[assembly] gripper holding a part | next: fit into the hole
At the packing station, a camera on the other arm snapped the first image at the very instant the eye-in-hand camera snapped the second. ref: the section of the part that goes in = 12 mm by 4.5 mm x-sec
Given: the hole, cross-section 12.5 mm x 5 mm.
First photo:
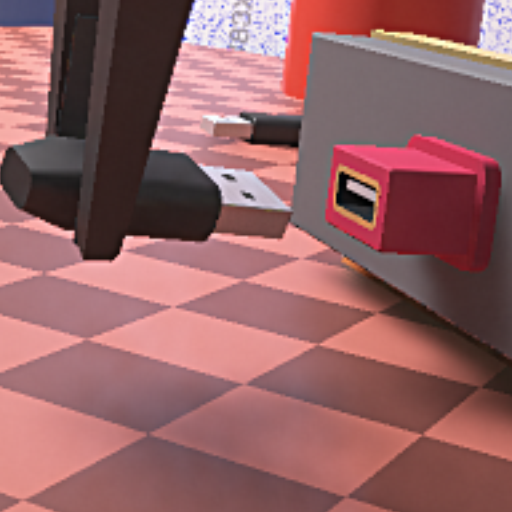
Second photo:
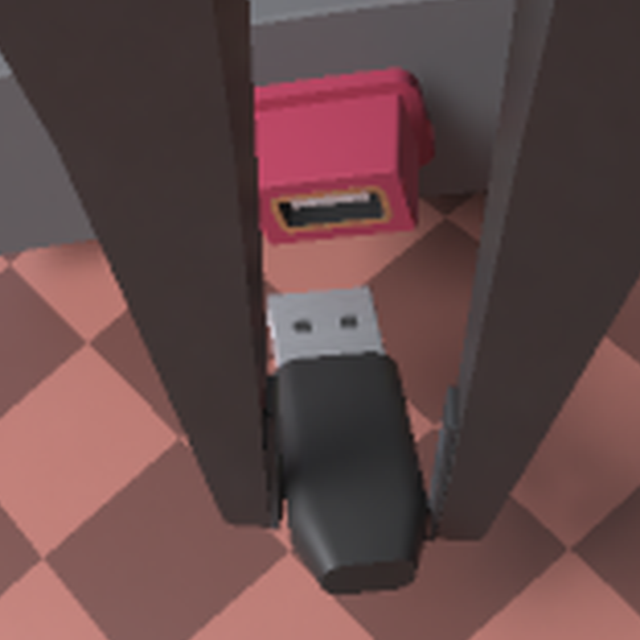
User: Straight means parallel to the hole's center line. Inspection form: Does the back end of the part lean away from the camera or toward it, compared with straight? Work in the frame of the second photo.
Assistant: The back end leans 9.3° toward the camera.
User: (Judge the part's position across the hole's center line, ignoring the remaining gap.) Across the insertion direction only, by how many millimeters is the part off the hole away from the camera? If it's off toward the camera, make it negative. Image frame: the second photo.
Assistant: +2 mm
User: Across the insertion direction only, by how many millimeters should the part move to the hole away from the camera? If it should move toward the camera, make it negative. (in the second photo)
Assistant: -2 mm
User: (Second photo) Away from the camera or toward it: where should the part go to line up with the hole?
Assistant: Toward it
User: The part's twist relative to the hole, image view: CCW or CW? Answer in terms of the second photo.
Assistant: CW
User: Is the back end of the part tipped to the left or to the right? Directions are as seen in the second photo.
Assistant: right
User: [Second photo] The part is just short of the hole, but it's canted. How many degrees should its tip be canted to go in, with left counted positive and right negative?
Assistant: -10.7°
